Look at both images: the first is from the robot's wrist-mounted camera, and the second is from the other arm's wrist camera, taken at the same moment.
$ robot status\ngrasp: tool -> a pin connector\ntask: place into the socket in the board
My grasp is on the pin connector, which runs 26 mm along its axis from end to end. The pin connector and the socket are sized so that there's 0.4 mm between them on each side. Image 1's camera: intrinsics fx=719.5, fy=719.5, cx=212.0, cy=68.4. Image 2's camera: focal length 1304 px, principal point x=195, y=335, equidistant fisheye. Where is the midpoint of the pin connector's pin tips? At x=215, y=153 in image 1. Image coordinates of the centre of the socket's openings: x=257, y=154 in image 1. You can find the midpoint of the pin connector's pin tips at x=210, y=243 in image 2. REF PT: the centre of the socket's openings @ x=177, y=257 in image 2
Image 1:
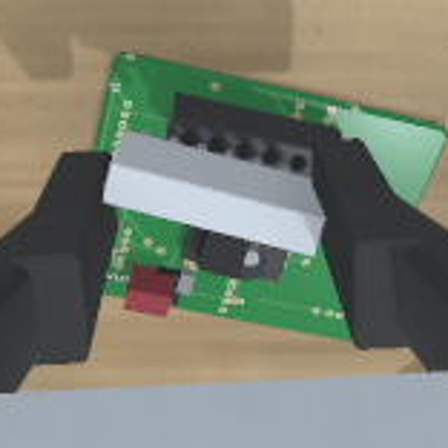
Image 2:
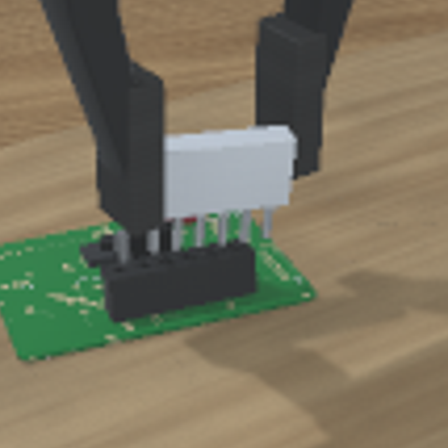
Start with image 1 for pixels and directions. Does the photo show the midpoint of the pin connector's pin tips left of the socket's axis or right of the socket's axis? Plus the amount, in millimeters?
7 mm left

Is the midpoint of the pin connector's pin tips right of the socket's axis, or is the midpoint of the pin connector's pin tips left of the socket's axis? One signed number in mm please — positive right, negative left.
-7

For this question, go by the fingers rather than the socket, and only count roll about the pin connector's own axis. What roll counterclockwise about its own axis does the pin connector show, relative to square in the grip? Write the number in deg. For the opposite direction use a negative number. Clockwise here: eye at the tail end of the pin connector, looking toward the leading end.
-18

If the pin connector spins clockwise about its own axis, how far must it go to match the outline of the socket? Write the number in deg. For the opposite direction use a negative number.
-1

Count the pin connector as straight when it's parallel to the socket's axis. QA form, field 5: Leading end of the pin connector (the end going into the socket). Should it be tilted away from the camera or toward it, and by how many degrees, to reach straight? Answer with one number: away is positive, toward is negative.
-13°

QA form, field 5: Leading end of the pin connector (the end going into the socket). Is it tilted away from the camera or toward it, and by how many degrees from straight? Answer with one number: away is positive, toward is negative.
13°

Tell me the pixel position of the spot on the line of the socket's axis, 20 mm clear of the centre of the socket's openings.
x=265, y=221

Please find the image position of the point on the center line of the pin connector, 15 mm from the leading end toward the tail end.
x=214, y=182

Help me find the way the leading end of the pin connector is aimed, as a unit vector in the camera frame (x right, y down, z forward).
[0.01, -0.20, 0.98]

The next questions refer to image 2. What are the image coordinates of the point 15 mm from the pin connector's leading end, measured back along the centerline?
x=215, y=184

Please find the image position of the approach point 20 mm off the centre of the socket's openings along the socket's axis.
x=170, y=170

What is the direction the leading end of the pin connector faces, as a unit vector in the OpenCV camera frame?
[-0.06, 0.77, 0.63]

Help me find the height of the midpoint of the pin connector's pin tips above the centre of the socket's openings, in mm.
1

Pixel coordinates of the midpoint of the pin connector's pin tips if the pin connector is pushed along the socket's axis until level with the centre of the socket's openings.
x=210, y=249

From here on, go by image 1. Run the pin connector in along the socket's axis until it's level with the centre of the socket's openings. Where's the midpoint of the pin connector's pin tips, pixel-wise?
x=215, y=149

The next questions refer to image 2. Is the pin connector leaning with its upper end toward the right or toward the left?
Its upper end is leaning toward the right.

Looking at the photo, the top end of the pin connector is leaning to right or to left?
right
